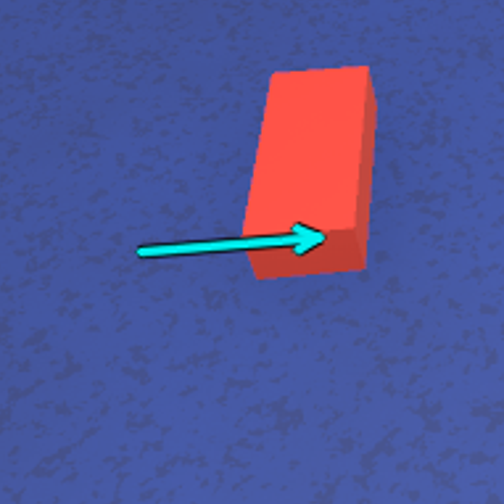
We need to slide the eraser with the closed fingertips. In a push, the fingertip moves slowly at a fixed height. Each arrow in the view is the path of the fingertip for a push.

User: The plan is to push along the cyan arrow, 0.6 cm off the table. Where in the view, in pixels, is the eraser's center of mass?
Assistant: (315, 165)

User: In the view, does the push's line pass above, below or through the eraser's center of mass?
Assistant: Below it

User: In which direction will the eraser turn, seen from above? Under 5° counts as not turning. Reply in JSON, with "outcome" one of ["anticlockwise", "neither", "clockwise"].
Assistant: {"outcome": "anticlockwise"}
